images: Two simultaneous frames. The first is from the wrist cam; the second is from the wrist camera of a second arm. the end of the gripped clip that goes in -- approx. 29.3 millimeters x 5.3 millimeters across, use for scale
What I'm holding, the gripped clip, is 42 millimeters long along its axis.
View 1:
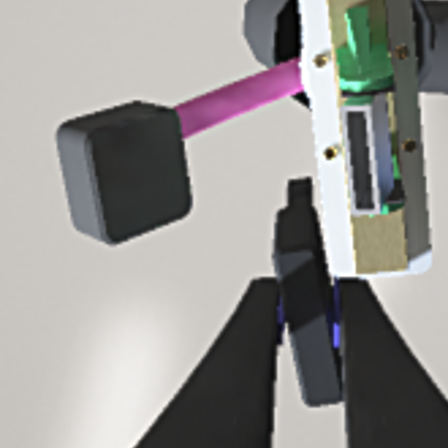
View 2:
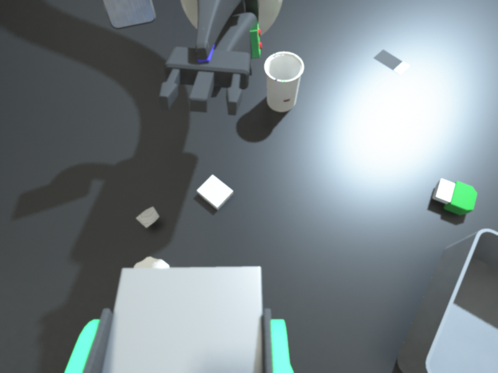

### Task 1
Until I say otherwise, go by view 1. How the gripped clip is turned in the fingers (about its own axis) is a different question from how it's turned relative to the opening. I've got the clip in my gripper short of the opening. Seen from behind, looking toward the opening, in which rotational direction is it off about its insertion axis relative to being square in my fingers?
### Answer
Counter-clockwise

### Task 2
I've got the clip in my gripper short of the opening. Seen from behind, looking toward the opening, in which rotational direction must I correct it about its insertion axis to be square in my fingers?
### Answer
Clockwise

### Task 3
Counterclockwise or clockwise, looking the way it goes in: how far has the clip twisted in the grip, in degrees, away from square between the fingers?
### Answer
counterclockwise, 10 degrees

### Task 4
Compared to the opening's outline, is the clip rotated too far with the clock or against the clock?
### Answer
against

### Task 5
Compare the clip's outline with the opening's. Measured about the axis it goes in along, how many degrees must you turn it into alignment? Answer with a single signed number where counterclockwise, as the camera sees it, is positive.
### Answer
-4 degrees

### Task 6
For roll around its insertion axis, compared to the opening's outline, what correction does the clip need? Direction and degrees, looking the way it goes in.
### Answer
Clockwise 4°

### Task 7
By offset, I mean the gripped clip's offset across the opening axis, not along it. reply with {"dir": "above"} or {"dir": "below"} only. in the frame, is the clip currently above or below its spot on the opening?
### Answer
{"dir": "above"}

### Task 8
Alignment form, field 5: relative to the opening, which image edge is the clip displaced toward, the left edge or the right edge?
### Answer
Right edge

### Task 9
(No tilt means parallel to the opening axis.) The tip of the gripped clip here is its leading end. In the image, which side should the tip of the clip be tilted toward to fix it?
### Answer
Right

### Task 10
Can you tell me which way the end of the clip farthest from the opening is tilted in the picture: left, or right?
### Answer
Right
